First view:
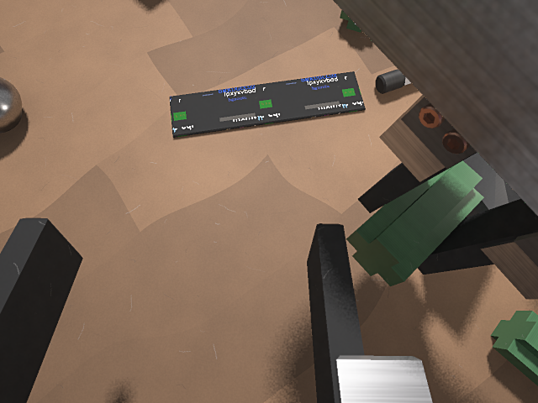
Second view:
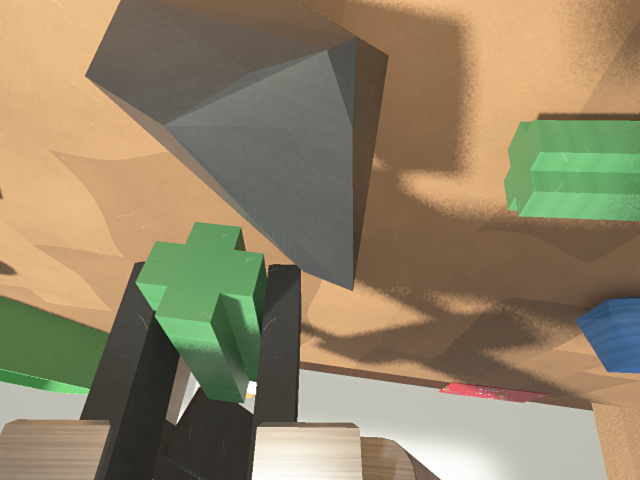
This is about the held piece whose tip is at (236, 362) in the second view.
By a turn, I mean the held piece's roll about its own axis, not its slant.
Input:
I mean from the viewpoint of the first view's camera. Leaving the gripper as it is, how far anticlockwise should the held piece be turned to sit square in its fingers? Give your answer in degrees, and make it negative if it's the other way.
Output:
-6.7
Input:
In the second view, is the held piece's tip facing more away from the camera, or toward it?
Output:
away
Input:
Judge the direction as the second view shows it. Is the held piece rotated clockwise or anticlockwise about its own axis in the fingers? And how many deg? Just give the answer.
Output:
6.7° clockwise
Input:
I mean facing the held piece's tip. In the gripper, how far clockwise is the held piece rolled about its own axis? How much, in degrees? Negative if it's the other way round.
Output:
-6.7
